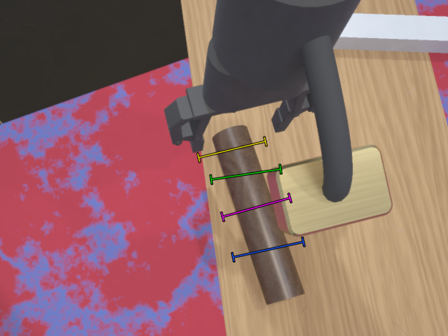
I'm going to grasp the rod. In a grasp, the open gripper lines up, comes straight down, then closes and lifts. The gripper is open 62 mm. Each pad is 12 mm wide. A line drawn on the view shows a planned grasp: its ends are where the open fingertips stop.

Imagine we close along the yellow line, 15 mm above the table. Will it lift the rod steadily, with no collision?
Yes.
